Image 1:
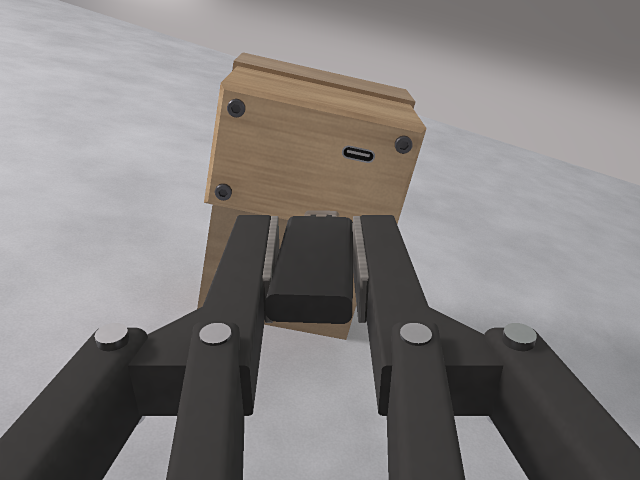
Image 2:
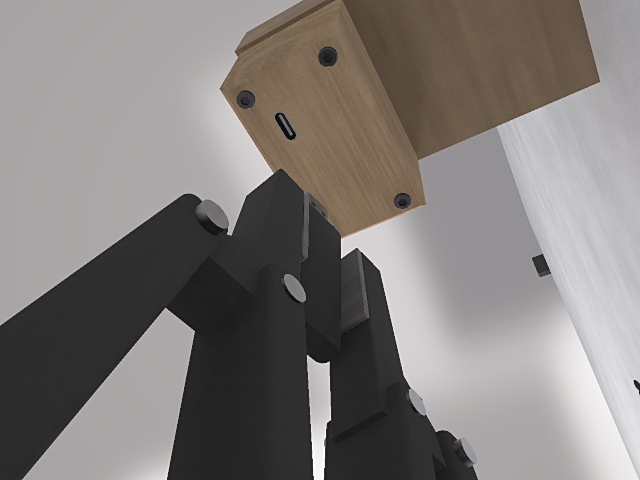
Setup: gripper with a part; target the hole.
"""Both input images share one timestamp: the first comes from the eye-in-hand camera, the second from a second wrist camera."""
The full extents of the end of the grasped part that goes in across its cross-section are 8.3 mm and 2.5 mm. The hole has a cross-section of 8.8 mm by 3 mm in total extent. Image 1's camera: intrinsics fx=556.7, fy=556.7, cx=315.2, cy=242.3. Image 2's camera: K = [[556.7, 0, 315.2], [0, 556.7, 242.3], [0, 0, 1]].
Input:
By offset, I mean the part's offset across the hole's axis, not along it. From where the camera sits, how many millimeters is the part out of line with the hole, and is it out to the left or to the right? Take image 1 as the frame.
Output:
11 mm, to the left
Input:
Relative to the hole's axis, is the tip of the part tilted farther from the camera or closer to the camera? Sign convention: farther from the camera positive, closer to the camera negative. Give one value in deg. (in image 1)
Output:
1
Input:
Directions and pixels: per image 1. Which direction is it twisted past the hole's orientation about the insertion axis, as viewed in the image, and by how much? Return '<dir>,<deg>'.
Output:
counterclockwise,12
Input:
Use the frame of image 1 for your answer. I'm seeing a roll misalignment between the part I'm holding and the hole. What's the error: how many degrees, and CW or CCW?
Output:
12° CCW
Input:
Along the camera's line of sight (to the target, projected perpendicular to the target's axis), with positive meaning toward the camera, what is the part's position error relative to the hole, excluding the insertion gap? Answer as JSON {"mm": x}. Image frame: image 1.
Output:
{"mm": -4}
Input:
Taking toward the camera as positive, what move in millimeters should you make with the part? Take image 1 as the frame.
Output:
4 mm
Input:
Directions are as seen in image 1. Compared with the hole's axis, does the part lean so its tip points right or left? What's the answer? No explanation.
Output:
right
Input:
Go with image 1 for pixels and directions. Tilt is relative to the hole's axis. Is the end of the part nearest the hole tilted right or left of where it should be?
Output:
right
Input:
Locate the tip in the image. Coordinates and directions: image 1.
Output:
(322, 215)
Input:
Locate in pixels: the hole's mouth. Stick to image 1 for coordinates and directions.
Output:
(358, 154)
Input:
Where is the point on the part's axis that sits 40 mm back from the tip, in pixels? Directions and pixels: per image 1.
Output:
(309, 303)
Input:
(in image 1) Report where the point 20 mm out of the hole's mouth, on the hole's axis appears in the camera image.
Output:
(362, 176)
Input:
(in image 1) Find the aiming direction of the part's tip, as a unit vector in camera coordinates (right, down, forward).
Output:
[0.06, -0.42, 0.90]
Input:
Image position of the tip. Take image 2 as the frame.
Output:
(314, 204)
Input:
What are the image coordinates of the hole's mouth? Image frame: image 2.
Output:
(285, 126)
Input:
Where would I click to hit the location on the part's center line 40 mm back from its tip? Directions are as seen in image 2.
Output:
(306, 329)
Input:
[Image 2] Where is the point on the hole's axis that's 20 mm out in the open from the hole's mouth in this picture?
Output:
(276, 158)
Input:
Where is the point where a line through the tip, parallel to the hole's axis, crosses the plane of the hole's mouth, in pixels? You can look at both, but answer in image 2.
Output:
(322, 142)
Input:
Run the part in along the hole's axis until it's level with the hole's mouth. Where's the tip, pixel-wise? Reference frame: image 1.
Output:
(322, 170)
